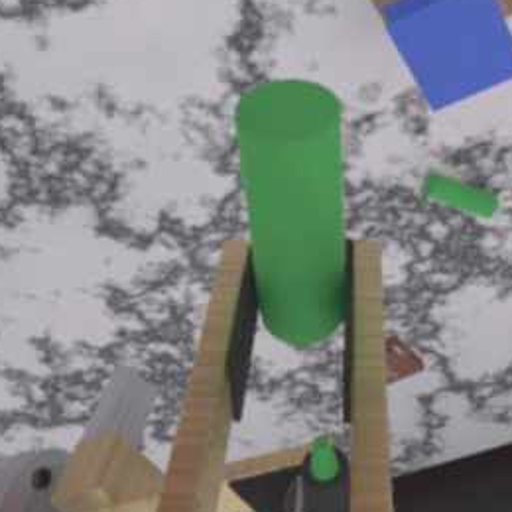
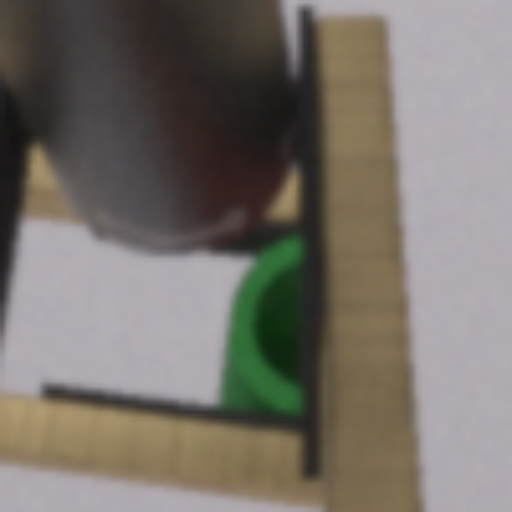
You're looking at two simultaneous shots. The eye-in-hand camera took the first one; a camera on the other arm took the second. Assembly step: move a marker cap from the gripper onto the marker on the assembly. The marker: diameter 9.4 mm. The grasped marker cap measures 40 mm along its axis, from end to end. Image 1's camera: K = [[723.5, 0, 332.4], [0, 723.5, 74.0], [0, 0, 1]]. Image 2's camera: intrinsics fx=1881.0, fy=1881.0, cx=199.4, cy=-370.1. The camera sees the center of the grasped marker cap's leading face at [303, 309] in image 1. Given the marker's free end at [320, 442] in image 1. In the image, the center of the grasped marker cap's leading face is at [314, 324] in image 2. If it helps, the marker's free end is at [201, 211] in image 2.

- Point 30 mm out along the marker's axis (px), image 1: [299, 307]
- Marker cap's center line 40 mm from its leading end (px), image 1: [287, 111]
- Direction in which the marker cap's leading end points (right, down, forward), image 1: [0.03, 0.83, 0.56]
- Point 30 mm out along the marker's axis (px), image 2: [238, 329]
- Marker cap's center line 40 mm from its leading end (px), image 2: [287, 401]
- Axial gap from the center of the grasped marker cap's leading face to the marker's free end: 22.8 mm
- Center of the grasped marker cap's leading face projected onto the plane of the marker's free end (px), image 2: [295, 232]
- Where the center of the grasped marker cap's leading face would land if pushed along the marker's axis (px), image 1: [318, 406]
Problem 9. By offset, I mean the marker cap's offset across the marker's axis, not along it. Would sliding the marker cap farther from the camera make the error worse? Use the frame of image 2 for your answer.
No
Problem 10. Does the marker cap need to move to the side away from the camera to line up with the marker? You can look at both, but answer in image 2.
Yes
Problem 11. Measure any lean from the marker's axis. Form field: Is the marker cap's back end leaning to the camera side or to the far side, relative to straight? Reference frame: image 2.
The back end leans 7° to the far side.
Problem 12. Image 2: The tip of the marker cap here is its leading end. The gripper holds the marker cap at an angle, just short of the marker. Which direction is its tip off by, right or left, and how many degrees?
Right, 6 degrees
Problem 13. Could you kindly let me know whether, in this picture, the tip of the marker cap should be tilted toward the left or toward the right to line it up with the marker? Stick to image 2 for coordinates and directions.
The tip should be tilted toward the left.
